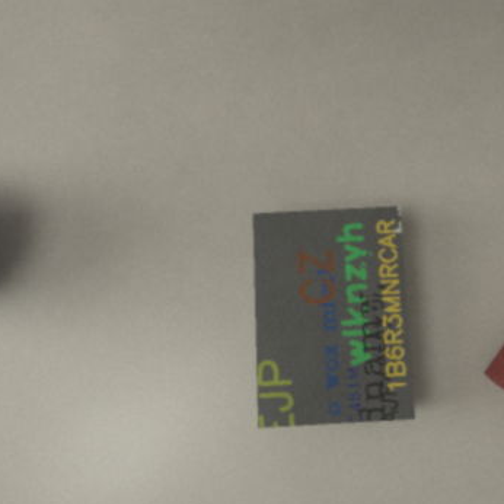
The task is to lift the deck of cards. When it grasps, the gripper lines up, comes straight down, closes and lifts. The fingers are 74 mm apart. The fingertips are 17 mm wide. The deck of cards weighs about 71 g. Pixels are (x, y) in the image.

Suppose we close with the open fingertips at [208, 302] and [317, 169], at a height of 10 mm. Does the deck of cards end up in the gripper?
No
